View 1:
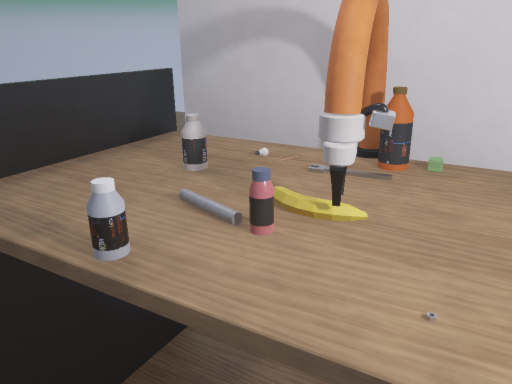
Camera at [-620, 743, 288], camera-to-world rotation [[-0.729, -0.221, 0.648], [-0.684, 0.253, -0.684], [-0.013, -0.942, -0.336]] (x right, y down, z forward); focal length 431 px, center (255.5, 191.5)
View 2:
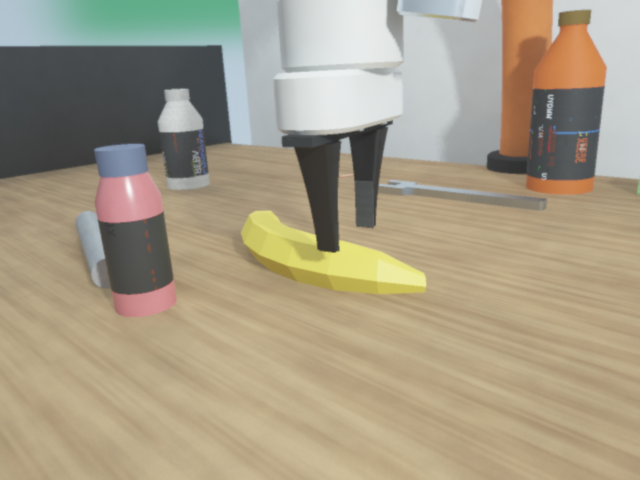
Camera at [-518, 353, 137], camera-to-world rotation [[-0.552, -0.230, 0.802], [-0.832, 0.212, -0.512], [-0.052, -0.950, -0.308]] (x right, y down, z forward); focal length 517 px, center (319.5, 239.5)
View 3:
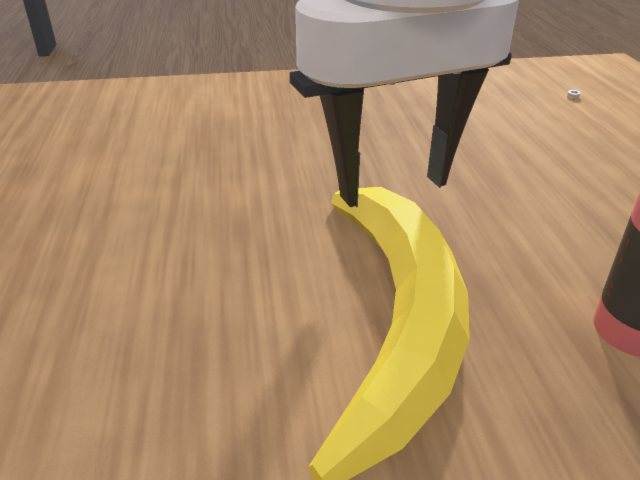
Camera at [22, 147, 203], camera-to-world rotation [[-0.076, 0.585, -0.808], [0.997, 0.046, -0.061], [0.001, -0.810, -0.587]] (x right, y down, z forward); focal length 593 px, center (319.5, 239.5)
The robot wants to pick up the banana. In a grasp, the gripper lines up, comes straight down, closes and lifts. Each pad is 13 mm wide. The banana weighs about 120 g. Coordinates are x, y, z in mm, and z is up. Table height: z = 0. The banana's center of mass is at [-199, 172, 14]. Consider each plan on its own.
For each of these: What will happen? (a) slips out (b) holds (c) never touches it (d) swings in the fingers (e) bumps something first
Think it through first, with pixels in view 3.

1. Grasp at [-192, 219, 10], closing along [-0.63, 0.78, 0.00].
Open fingertips: [469, 335] and [541, 294]
Their height above the table: 10 mm
Way in: a finger hits the banana at [457, 305].
Answer: e

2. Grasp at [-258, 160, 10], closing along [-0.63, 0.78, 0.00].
Open fingertips: [345, 242] and [413, 214]
Their height above the table: 10 mm
Way in: clear.
The fingers overlap it by 18 mm from their tips.
Width at the pads: 32 mm
Once gripped, the pads press on it about 5° from head-on.
Weight: about 120 g
Center of mass: [406, 291], 62 mm horizontally from the middle of where it's gripped
The pads can hold that.
Answer: b

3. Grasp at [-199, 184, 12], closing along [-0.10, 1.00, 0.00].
Open fingertips: [379, 296] and [482, 295]
Their height above the table: 12 mm
Way in: clear.
The fingers overlap it by 18 mm from their tips.
Width at the pads: 35 mm
Once gripped, the pads press on it about 5° from head-on.
Weight: about 120 g
Center of mass: [406, 291], 12 mm horizontally from the middle of where it's gripped
The pads can hold that.
Answer: b
